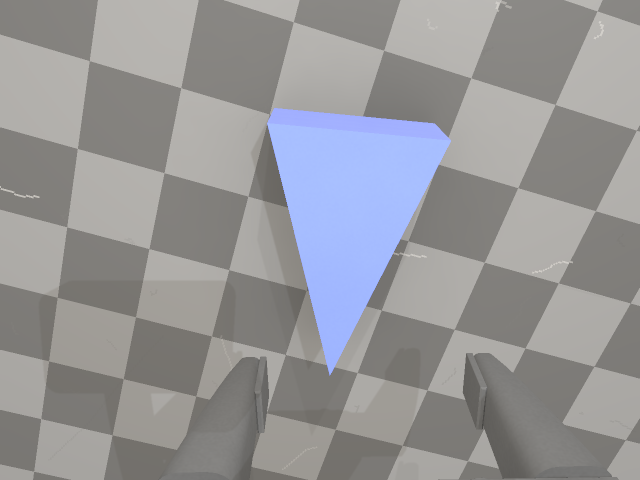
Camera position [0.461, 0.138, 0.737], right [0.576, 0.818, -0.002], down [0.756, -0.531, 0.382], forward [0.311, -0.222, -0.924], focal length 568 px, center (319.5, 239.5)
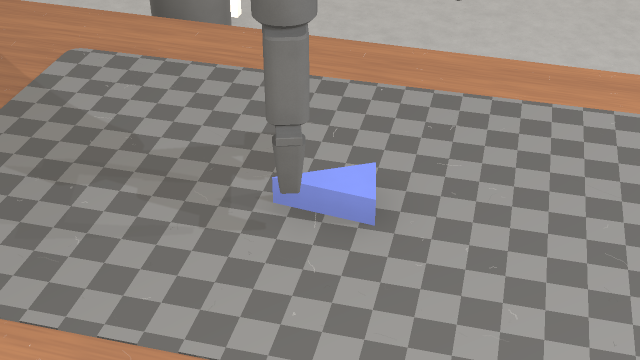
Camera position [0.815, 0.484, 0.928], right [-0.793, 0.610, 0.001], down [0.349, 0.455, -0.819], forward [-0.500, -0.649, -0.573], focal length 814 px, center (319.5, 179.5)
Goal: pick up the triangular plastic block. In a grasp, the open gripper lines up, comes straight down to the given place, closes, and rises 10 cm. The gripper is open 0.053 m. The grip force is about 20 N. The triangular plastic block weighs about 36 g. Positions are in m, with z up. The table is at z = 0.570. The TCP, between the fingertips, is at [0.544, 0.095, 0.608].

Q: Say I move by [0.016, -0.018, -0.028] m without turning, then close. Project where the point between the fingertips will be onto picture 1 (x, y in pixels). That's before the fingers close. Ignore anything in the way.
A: [341, 383]

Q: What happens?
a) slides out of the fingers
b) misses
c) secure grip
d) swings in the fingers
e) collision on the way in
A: b

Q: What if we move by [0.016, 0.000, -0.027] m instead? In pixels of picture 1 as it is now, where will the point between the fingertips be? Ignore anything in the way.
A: [387, 358]

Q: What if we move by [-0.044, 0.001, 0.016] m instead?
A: [266, 281]
